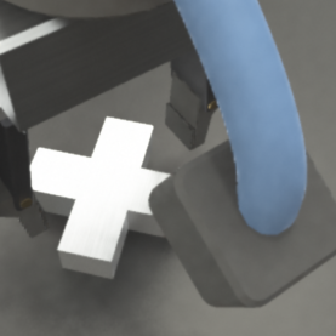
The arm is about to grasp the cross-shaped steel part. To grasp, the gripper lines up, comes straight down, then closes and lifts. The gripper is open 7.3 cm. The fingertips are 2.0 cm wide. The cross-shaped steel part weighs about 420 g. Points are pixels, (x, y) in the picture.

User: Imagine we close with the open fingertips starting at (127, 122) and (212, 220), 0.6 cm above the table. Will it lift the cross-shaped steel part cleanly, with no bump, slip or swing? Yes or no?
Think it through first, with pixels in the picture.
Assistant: Way in: clear.
The fingers overlap it by 1.2 cm from their tips.
They meet a corner or a slope.
That's too steep for friction to hold.
Answer: No
